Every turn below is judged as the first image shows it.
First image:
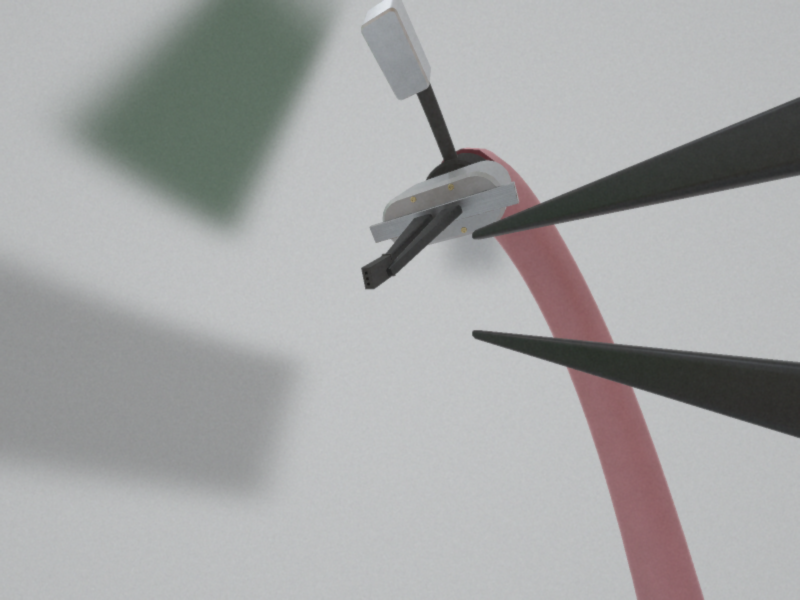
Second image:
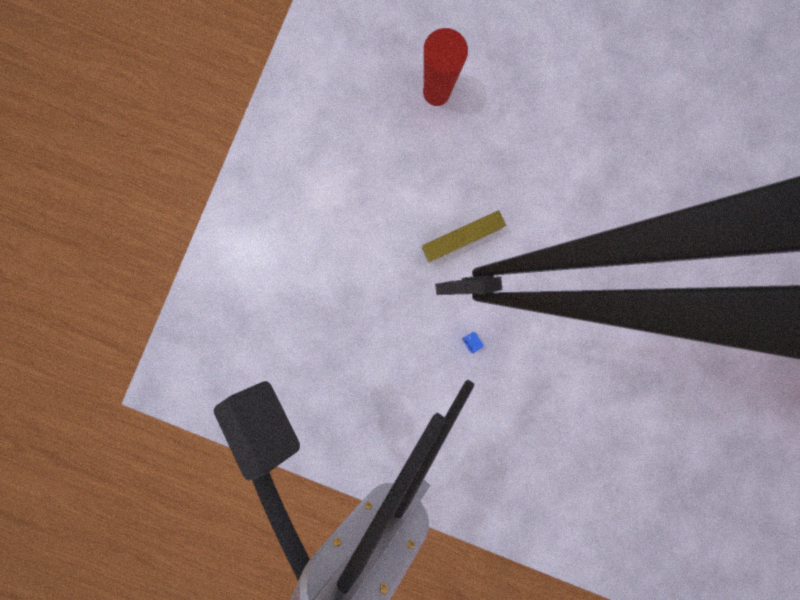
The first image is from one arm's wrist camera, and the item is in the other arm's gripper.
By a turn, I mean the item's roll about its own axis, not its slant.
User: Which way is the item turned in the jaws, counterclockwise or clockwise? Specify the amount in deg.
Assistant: Clockwise, 9°
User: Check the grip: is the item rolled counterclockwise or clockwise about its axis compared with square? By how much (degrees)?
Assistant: Clockwise, 9°
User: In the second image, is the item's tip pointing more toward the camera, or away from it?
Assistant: Away
